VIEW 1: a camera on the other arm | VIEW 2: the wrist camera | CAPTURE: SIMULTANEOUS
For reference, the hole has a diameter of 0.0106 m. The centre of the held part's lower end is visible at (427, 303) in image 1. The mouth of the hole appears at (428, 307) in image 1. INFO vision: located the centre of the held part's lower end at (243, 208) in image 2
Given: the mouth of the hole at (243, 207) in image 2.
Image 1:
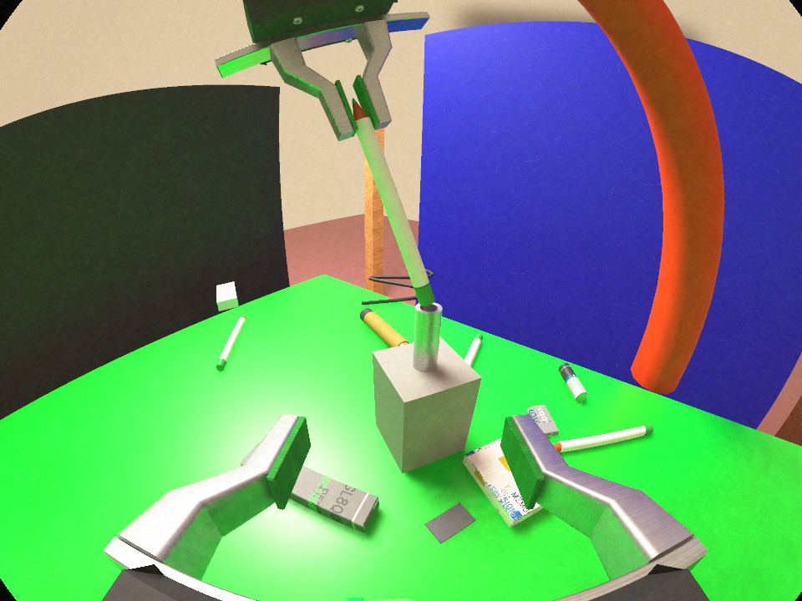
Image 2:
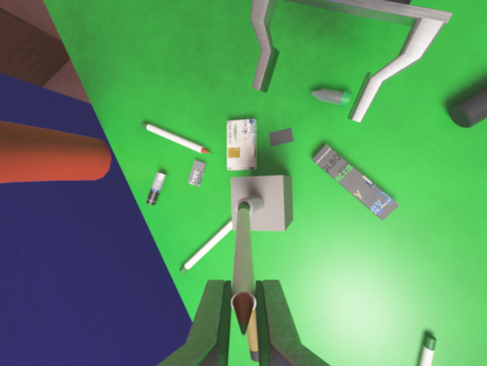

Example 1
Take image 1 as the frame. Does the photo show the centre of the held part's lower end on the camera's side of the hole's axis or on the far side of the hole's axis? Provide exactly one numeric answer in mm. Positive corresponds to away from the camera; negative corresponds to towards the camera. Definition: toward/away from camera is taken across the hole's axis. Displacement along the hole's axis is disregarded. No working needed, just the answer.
0.4

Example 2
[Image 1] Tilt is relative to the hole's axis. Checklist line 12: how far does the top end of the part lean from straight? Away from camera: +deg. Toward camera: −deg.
3°

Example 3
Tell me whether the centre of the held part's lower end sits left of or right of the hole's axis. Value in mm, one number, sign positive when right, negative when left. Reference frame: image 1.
-0.7

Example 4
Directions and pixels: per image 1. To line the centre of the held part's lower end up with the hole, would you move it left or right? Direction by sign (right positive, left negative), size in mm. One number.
0.7
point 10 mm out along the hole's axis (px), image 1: (429, 292)
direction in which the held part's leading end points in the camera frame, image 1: [0.33, 0.88, 0.34]
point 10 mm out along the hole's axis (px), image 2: (240, 209)
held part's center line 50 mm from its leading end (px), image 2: (243, 234)
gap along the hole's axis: 2.6 mm
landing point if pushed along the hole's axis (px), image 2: (244, 208)
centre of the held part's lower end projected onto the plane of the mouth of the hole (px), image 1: (427, 307)

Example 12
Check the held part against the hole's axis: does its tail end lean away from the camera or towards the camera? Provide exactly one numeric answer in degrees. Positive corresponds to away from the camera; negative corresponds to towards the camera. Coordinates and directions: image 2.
-13
